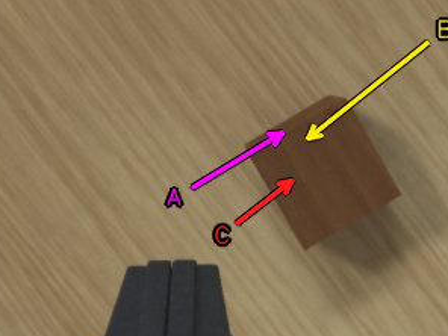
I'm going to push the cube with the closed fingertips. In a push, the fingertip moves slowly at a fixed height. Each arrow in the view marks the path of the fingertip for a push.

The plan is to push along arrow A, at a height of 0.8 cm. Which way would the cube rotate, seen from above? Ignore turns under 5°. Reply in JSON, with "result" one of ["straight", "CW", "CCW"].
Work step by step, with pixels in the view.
The push goes from (193, 187) to (281, 133).
In the view, it goes mostly right.
The center of mass is at (317, 167). Projected to the push's height, it's at (313, 164).
The push's line passes above the center of mass.
Pushing right, above the center of mass, turns it clockwise.
Answer: {"result": "CW"}
